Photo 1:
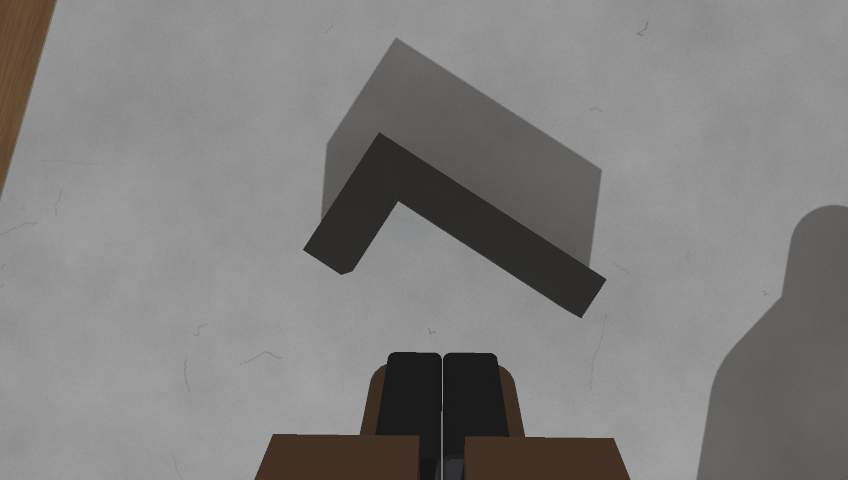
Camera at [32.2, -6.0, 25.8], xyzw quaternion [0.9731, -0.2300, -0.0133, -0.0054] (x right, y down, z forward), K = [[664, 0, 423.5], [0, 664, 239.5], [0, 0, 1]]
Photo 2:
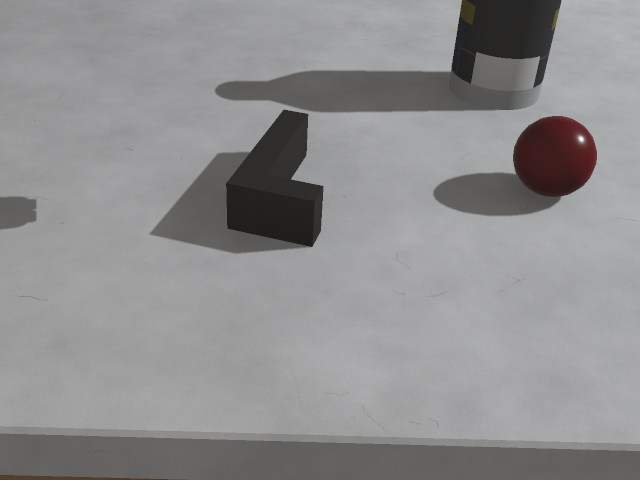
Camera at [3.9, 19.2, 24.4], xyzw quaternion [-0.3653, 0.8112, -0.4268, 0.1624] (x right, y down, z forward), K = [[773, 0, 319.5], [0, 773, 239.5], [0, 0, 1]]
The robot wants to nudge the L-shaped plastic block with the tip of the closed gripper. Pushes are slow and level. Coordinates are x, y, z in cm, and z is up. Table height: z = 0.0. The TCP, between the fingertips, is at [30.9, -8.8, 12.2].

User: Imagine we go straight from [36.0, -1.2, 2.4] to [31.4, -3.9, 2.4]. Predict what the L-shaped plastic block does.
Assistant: It slides, and turns counterclockwise by about 30° (seen from above).
